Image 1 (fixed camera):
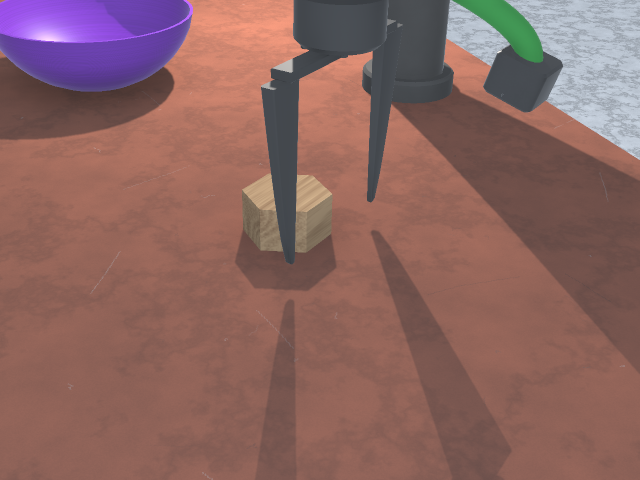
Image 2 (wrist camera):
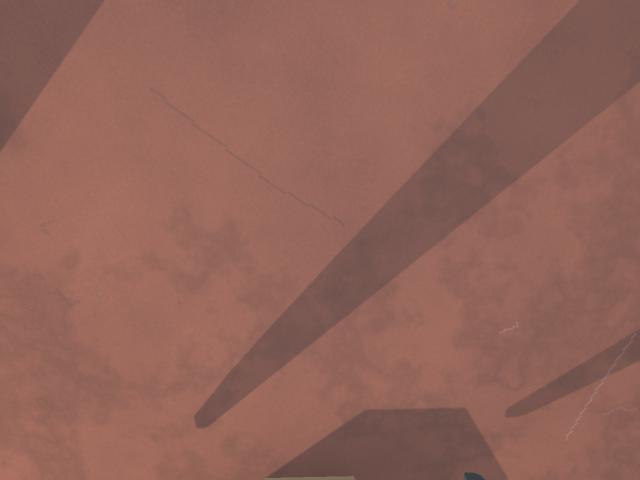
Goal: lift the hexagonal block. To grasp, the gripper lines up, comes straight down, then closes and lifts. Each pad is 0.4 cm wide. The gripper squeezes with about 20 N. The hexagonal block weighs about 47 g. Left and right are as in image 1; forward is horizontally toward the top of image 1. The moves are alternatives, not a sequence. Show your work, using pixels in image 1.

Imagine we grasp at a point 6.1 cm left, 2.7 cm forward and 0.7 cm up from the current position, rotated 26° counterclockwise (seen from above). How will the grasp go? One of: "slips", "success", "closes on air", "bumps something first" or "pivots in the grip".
Open fingertips: (229, 235) and (257, 170)
Their height above the table: 2.1 cm
Way in: clear.
The fingers overlap it by 1.0 cm from their tips.
They meet a corner or a slope.
That's too steep for friction to hold.
Answer: slips

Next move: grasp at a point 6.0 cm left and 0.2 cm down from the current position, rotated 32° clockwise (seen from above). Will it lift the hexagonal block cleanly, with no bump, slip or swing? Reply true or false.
Open fingertips: (174, 246) and (309, 217)
Their height above the table: 1.2 cm
Way in: a finger hits the hexagonal block at (311, 193).
Answer: false

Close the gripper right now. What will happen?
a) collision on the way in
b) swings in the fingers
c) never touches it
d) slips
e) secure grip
Open fingertips: (292, 261) and (368, 201)
Their height above the table: 1.4 cm
Way in: clear.
Between the pads: nothing. They close 0.9 cm to the side of it.
Answer: c
